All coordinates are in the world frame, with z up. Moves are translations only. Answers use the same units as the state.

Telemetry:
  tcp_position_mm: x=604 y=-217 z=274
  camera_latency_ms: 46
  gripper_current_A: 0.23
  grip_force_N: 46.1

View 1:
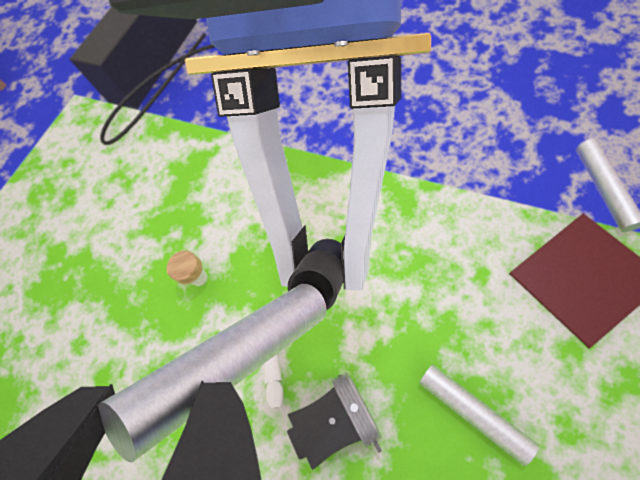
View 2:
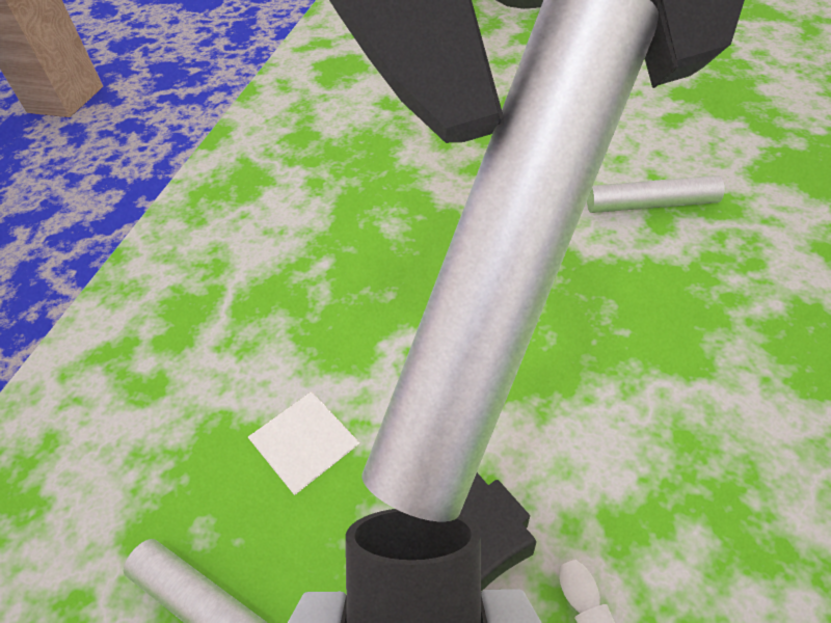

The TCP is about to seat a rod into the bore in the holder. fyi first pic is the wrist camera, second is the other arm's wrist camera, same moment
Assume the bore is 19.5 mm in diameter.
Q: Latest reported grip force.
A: 46.1 N
